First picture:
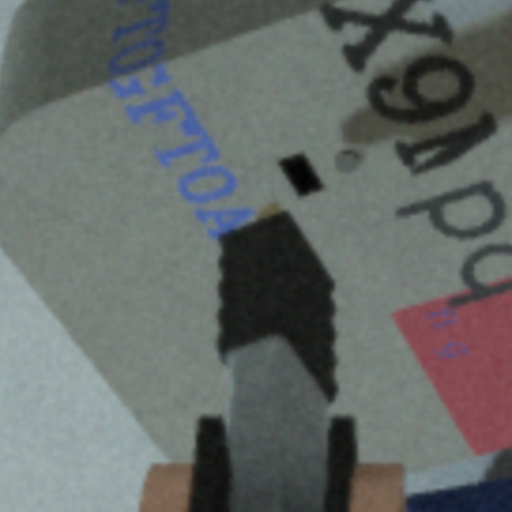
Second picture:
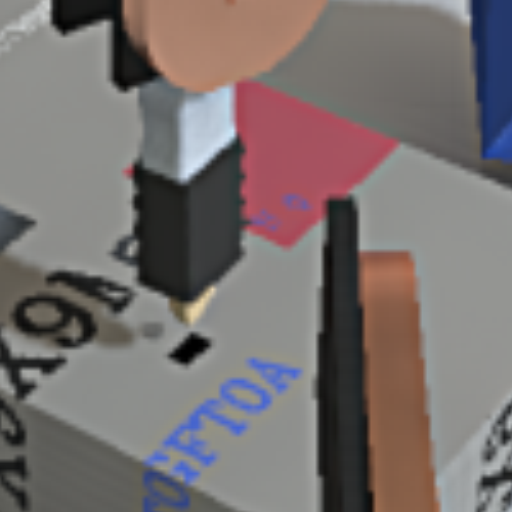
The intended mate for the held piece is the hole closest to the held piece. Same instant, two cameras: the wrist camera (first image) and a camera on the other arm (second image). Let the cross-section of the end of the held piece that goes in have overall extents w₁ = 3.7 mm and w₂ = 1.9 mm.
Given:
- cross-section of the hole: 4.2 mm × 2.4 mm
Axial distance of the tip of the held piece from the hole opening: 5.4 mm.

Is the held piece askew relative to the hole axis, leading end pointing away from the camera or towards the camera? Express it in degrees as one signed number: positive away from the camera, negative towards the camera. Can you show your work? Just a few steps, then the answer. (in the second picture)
If it were straight, the held piece would be seen about 48° from end-on
It's seen about 50° from end-on
Its tail end leans 50 - 48 = 2° away from the camera, so its leading end points towards the camera
Answer: -2
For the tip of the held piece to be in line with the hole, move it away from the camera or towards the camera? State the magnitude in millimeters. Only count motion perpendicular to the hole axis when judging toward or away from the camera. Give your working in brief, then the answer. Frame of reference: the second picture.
The second picture: leading end at [191, 319], hole at [189, 349]
The first picture: leading end at [277, 211], hole at [301, 175]
Let g be the gap along the axis, d the offset away from the second picture's camera, and s the offset to the right in the second picture
s ≈ 0.1 mm
In the second picture it looks 2.7 mm out along the axis: 0.74 g + 0.67 d = 2.7
In the first picture it looks -1.7 mm across the axis (right is positive): 0.88 d - 0.48 s = -1.7
Solving: g = 5.3 mm, d = -1.9 mm
Answer: away, 1.9 mm
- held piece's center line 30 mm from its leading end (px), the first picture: [278, 501]
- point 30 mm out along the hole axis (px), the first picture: [290, 454]
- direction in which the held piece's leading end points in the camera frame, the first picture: [-0.06, -0.79, 0.61]
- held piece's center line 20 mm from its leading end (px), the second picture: [187, 132]
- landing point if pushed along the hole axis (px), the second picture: [190, 364]
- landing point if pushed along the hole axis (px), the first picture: [279, 165]
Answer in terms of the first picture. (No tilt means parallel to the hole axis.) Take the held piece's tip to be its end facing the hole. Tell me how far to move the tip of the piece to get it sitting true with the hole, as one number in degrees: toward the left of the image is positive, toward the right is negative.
-2°
